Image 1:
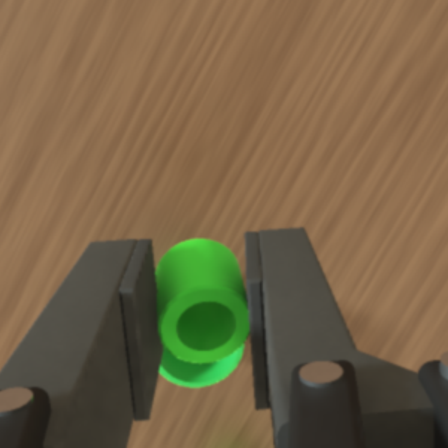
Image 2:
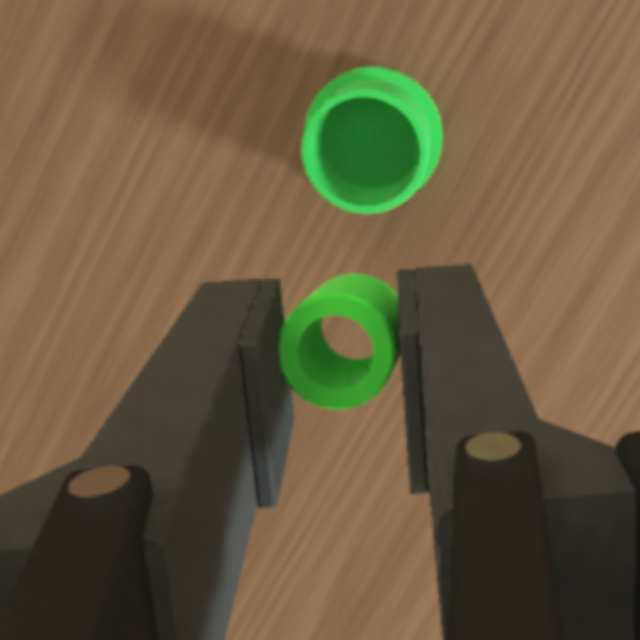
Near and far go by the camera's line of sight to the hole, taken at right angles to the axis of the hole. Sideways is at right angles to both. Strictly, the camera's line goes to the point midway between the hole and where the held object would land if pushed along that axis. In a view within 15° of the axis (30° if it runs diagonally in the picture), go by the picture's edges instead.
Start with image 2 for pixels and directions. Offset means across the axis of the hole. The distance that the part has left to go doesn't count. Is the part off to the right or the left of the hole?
It's off to the right.

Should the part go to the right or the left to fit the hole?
It should go to the left.

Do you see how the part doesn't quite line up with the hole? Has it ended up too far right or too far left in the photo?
It's ended up too far right.

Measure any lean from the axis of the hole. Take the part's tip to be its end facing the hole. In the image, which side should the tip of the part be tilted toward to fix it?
Left

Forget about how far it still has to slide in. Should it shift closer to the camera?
Yes

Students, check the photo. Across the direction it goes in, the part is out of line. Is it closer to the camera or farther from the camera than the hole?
Farther

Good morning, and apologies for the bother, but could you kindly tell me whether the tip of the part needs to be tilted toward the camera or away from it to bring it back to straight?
Toward
